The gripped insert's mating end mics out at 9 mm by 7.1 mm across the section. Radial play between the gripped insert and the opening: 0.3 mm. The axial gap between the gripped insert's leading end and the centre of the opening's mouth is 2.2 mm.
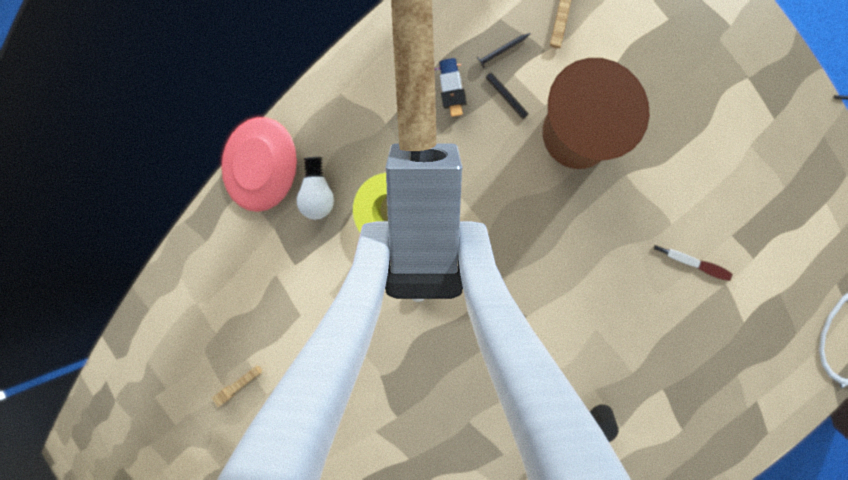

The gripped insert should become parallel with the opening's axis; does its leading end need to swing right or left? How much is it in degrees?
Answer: left, 2°
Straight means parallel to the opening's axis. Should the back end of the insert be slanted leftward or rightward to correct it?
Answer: It should be slanted rightward.
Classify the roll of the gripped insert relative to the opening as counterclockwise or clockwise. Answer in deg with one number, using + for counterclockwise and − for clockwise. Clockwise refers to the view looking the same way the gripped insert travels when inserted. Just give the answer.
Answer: -11
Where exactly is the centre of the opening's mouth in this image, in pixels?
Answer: (423, 153)
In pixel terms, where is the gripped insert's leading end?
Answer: (415, 144)
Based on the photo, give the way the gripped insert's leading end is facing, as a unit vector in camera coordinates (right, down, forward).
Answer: [0.04, 0.85, 0.52]
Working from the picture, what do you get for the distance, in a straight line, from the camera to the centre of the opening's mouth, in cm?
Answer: 9.1 cm
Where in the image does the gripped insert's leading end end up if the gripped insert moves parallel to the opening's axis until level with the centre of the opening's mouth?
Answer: (415, 153)
